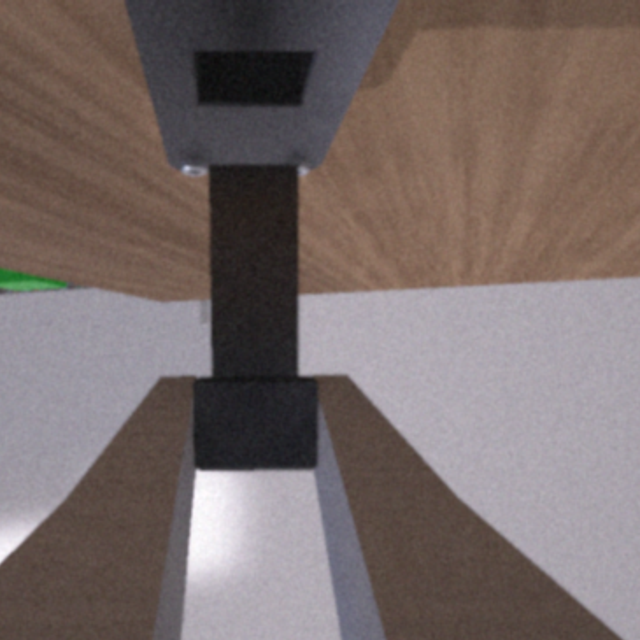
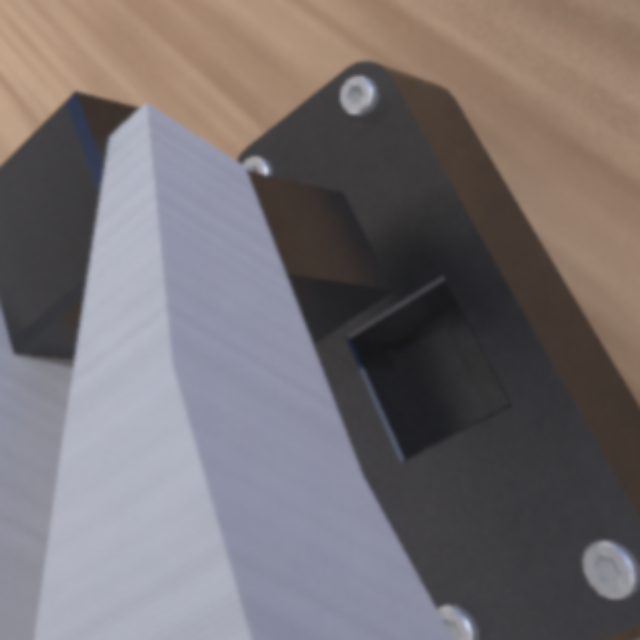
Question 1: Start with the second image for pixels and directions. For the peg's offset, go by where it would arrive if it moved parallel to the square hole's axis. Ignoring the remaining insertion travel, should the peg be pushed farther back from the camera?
No.
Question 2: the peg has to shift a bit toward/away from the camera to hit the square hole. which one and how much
toward, 8.3 mm
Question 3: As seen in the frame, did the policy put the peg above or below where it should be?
Above
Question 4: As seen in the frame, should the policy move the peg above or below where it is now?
Below
